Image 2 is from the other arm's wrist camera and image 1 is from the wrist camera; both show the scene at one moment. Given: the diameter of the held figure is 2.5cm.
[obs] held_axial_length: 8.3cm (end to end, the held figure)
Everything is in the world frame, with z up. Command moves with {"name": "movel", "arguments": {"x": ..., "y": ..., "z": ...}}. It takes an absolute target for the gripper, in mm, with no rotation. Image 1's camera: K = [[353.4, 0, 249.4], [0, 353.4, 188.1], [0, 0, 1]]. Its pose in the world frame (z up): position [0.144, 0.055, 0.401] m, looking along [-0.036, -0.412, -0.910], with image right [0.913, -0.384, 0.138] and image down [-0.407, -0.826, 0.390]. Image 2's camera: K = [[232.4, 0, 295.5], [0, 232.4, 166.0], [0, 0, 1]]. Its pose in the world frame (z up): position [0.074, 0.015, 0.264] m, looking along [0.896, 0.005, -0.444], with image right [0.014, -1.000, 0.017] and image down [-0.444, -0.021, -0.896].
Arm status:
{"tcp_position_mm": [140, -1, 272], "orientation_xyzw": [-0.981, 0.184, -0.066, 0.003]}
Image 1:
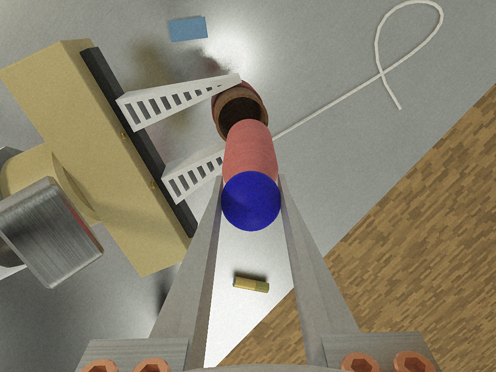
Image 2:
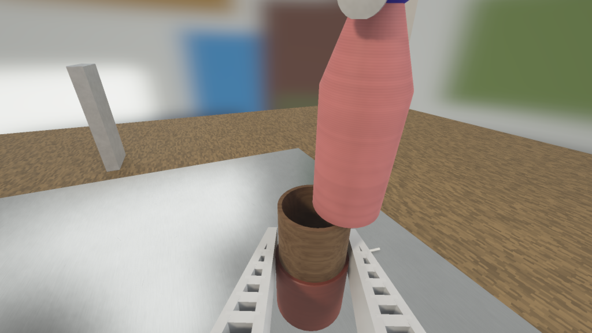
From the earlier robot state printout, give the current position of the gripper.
[140, -1, 272]
